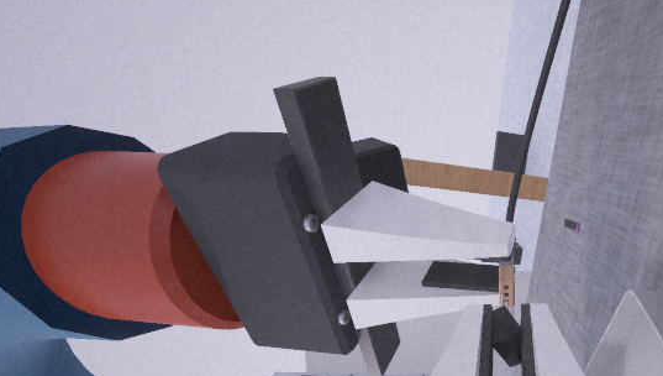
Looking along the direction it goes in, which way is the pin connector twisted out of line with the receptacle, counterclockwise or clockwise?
It's twisted 30° counterclockwise out of line.
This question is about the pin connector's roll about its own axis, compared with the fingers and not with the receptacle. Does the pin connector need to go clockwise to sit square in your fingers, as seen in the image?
Yes
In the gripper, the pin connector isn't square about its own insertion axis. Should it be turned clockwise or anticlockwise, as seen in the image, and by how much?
clockwise, 30°
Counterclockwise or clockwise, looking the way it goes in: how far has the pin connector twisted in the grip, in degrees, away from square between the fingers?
counterclockwise, 30 degrees
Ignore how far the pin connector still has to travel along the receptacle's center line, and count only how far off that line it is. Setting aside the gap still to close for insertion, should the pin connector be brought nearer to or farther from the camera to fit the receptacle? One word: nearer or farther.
farther
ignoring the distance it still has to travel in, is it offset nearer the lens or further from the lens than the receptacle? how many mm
nearer the lens, 1.6 mm
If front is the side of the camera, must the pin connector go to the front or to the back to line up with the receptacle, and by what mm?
To the back, 1.6 mm.
